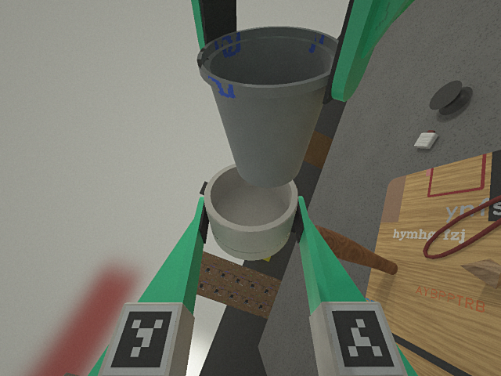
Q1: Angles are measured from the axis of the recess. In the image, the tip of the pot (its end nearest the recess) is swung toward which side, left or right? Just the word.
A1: right

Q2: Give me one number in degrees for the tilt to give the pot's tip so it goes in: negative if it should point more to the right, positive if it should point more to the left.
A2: +3°

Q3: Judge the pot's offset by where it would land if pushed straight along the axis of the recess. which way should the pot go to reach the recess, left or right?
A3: left

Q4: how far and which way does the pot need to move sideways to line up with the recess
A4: 6.2 mm left

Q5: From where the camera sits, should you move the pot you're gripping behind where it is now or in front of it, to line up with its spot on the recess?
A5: In front

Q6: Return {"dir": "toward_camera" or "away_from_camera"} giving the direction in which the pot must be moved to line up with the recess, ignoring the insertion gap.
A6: {"dir": "toward_camera"}

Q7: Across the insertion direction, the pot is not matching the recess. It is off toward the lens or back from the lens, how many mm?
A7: Back from the lens, 0.9 mm.

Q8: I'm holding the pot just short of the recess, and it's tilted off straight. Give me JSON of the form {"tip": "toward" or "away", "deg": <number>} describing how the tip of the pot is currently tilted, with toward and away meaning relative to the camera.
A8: {"tip": "away", "deg": 5}

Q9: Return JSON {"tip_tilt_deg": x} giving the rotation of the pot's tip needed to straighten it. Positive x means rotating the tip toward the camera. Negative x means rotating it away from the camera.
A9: {"tip_tilt_deg": 5}
